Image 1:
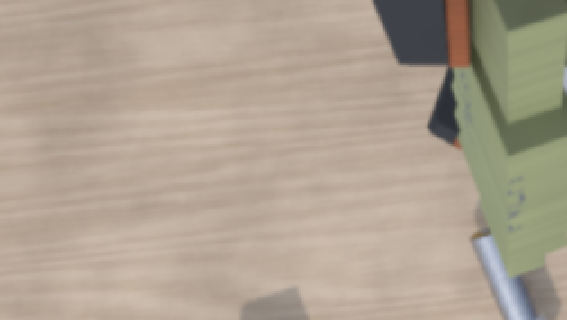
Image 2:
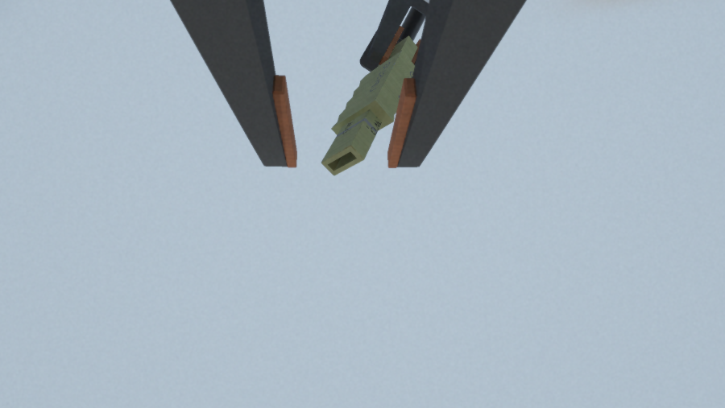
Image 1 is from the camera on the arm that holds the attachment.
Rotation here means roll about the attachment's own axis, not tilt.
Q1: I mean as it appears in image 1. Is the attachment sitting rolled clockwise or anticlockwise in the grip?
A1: Anticlockwise
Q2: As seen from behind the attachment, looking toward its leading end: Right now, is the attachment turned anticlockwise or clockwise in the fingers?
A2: Anticlockwise
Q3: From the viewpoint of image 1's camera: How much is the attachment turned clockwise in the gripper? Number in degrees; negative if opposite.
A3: -20
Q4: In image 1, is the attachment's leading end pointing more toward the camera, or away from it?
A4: Away
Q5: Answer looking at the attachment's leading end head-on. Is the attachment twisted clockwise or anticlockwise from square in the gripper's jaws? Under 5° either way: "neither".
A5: Clockwise
